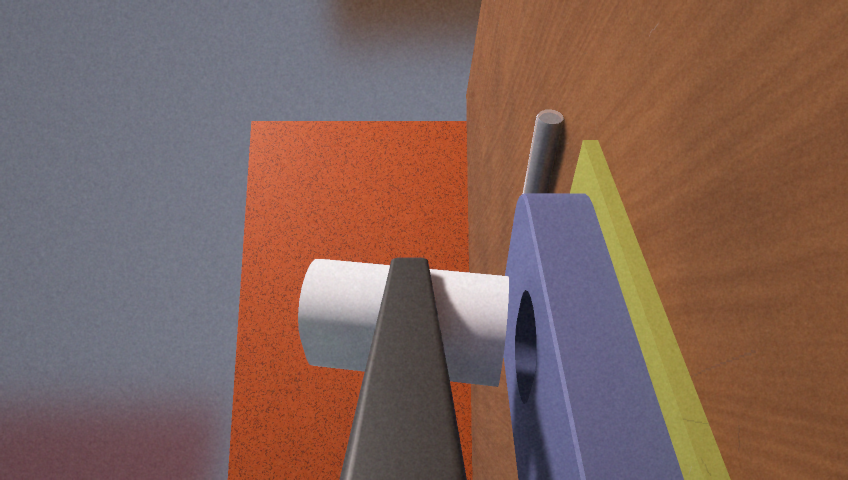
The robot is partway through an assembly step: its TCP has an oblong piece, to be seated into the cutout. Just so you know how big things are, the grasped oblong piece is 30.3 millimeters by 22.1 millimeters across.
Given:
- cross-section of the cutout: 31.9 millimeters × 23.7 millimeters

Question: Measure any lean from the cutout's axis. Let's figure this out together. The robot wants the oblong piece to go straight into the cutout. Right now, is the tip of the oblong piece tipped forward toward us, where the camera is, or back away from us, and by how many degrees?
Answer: Forward toward us, 5 degrees.
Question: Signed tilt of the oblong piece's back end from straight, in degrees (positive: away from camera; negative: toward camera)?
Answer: +5°
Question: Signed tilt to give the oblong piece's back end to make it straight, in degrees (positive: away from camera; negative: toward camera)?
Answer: -5°
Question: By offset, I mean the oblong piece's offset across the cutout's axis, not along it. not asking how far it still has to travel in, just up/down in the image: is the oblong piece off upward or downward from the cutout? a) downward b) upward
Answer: b
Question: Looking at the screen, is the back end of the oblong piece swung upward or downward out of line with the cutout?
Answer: upward
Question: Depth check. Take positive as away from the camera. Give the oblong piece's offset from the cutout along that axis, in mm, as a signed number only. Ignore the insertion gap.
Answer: -4.7
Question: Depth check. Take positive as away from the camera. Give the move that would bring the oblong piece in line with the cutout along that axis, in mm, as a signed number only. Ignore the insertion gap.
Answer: +4.7
